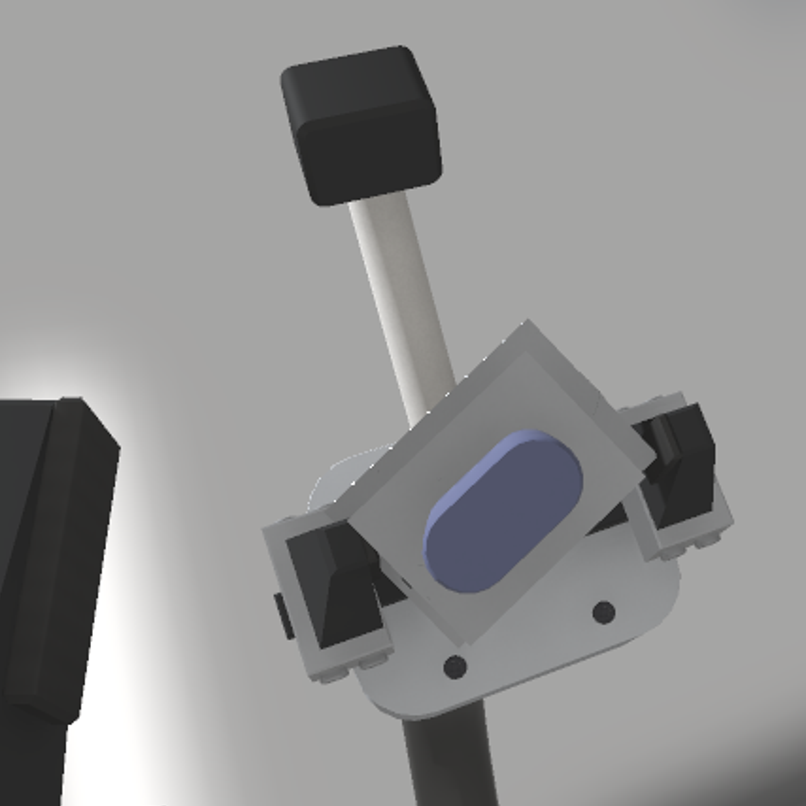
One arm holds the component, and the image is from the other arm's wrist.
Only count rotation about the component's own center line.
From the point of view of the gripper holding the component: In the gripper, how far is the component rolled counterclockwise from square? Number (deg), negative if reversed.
-26

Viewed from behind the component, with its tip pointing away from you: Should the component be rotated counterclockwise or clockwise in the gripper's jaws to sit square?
Counterclockwise

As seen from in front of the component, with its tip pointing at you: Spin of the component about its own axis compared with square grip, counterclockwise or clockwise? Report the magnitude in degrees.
26° counterclockwise
